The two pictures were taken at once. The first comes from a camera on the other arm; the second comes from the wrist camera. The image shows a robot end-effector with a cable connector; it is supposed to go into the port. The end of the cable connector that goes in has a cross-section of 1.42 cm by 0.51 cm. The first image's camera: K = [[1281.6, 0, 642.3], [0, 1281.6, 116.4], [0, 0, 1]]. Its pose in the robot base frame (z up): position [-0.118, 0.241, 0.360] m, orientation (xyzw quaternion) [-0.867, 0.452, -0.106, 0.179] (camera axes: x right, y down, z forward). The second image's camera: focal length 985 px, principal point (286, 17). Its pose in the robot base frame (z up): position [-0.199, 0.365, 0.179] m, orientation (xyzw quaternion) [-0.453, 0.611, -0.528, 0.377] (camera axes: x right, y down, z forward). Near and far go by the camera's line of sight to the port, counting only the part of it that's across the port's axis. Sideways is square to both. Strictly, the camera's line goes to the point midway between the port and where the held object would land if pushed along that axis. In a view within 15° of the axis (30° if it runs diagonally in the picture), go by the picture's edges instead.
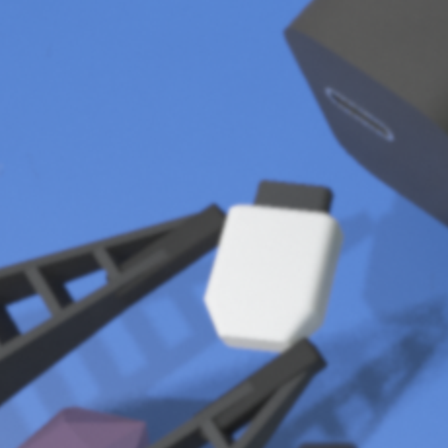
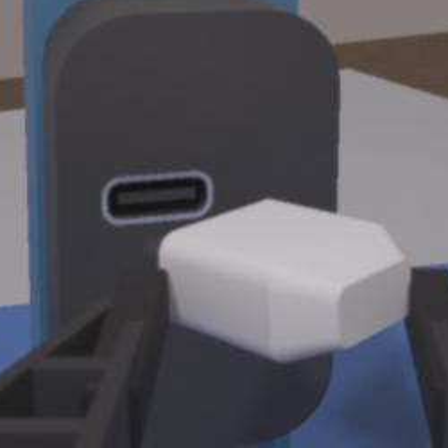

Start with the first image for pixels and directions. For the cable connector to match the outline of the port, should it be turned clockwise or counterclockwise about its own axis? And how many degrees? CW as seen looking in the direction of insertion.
1° clockwise

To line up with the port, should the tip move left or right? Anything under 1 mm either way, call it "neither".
neither

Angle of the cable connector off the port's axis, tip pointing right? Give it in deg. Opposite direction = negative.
-24

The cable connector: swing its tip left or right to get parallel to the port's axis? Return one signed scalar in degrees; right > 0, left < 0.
24

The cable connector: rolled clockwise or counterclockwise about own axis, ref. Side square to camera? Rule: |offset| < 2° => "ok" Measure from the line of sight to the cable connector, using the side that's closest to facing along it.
counterclockwise

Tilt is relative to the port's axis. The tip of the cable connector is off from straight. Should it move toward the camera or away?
toward

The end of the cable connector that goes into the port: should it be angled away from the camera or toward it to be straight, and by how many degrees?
Toward the camera, 17°

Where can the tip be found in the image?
(297, 187)

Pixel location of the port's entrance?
(359, 114)

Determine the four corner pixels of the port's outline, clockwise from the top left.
(327, 88), (387, 128), (391, 140), (333, 100)

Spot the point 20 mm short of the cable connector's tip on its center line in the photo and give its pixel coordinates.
(271, 285)

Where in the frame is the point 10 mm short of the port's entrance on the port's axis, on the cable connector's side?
(326, 153)

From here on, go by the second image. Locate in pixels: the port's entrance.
(158, 197)

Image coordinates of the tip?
(185, 245)

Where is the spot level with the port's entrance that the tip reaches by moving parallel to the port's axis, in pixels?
(158, 198)

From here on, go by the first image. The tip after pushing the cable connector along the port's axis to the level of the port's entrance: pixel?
(360, 114)
